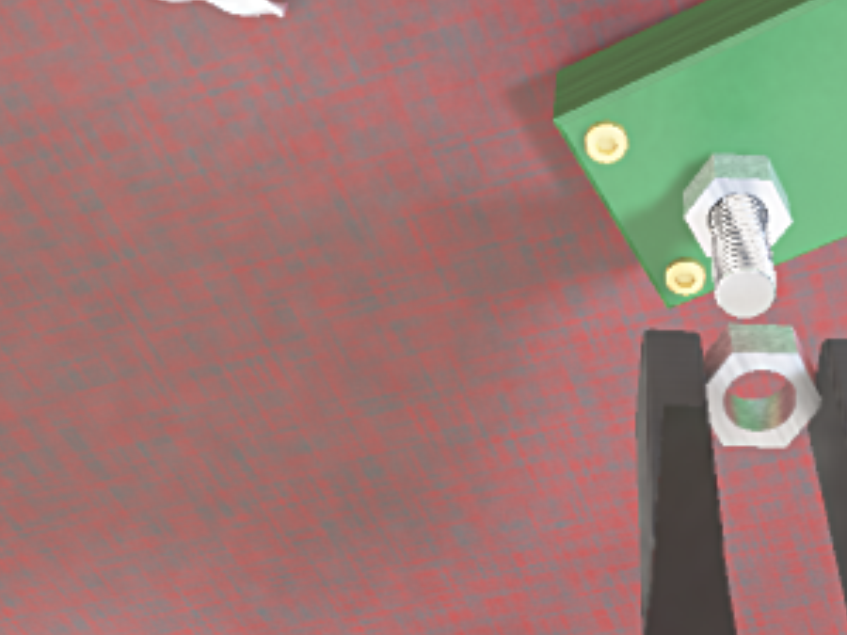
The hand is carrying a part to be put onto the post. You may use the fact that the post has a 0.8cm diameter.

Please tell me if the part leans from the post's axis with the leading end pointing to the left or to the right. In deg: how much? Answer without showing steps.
Left, 2 degrees

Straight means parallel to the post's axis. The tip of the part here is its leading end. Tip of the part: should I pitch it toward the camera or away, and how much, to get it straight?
Toward, 7°

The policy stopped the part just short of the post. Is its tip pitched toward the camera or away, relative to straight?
Its tip is pitched away from the camera.

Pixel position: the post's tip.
(746, 294)

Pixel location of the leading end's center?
(754, 369)

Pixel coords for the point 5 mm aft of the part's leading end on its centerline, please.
(758, 392)

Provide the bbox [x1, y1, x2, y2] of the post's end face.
[716, 270, 776, 318]

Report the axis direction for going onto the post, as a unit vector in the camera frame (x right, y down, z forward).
[0.00, -0.64, 0.77]

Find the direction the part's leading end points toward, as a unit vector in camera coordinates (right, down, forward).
[-0.02, -0.54, 0.84]

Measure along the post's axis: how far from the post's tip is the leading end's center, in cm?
1.52 cm

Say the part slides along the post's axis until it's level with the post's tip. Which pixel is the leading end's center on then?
(746, 295)

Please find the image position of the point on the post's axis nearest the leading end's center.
(753, 368)

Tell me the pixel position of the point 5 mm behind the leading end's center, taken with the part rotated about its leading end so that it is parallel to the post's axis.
(757, 396)
